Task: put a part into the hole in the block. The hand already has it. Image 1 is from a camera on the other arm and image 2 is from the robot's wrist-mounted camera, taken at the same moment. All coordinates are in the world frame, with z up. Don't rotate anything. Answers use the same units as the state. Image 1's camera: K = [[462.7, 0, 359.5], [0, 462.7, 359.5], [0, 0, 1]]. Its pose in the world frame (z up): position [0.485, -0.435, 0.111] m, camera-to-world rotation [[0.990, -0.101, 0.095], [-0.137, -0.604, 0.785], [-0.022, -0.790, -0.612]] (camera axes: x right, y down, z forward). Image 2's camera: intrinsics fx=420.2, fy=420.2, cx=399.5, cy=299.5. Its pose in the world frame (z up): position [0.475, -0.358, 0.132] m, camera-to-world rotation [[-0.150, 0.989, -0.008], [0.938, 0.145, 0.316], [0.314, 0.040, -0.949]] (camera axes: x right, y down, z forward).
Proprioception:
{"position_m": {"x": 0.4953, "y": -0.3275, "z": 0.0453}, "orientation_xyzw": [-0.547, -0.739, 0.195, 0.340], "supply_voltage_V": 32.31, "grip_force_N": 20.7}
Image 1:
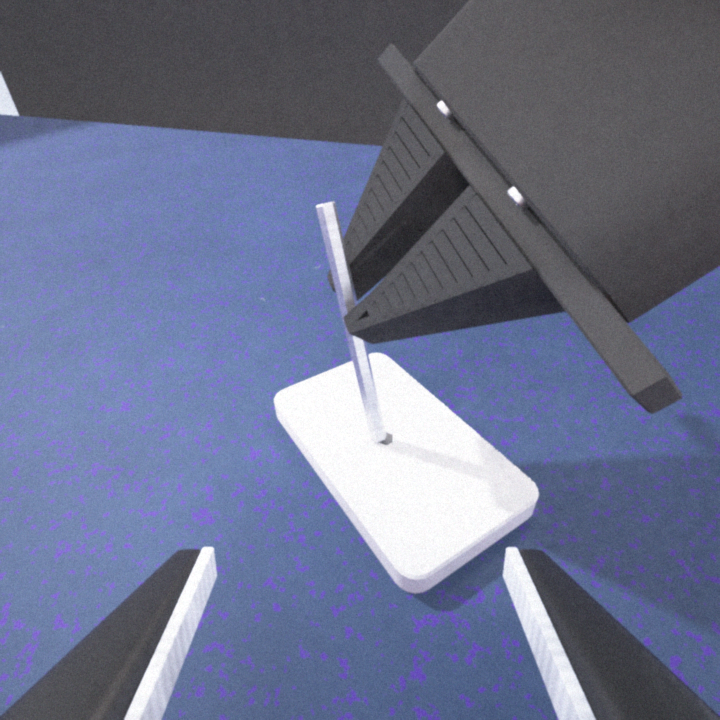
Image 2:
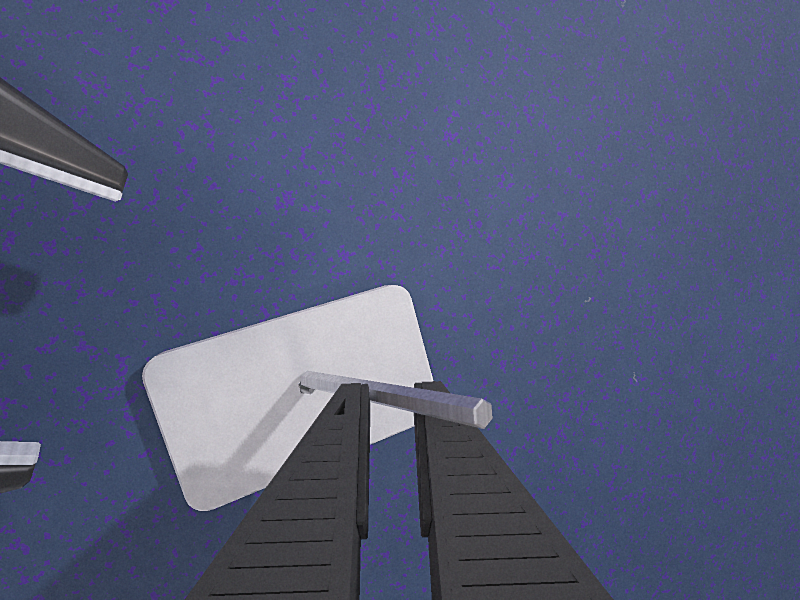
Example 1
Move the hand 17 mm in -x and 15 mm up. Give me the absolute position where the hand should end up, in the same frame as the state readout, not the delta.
{"x": 0.4783, "y": -0.3275, "z": 0.0603}

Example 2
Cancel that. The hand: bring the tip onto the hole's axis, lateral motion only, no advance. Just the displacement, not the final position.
{"x": 0.0021, "y": 0.0006, "z": 0.0000}
